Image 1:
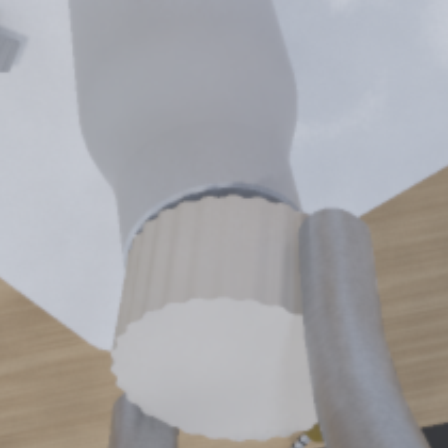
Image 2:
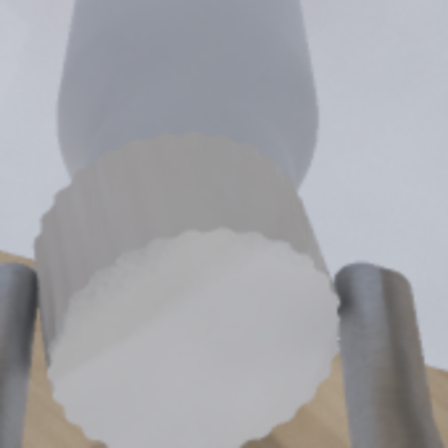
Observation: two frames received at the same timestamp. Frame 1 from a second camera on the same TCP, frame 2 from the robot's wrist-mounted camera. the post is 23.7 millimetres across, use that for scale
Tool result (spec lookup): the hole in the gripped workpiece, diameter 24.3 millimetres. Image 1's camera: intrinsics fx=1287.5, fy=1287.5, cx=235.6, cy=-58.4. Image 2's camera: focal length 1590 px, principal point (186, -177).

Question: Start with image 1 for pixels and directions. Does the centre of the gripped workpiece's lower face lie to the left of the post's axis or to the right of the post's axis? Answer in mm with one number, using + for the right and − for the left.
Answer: +2.4
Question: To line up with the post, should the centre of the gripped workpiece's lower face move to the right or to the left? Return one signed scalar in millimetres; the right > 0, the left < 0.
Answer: -2.4
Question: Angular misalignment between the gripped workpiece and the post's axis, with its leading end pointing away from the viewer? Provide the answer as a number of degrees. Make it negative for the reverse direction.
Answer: 0
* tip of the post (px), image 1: (216, 251)
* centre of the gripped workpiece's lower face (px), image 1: (240, 271)
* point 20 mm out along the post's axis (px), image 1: (242, 386)
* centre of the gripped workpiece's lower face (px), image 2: (171, 245)
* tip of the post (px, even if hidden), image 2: (187, 240)
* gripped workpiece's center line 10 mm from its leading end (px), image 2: (188, 315)
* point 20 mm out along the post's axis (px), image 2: (187, 357)
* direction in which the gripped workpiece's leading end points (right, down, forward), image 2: [-0.17, -0.42, 0.89]
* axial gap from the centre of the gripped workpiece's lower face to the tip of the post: 3.7 mm
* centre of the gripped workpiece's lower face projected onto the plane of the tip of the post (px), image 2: (171, 226)
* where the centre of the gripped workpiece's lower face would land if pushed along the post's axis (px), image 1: (235, 248)
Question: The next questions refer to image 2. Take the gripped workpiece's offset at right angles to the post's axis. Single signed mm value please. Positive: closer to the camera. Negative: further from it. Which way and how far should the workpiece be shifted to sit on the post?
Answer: -1.6
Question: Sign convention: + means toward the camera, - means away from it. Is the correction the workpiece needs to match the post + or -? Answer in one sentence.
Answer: The correction is -.
